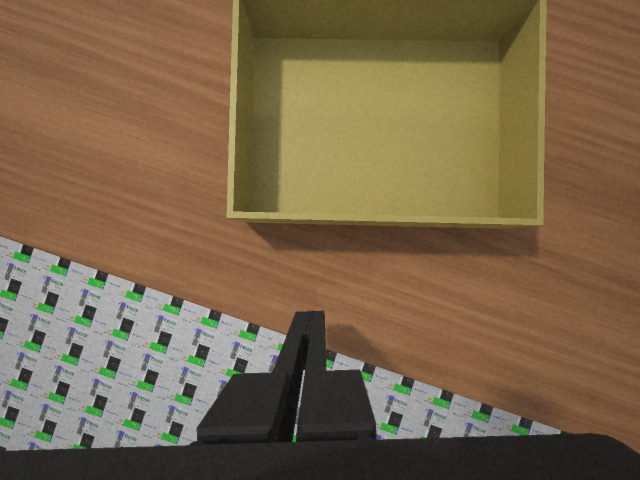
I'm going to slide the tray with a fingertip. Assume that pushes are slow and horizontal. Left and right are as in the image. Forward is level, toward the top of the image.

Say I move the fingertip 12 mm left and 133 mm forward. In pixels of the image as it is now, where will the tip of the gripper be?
[293, 123]

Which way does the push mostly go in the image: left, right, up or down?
up

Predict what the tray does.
It slides, and turns clockwise by about 25° (seen from above).
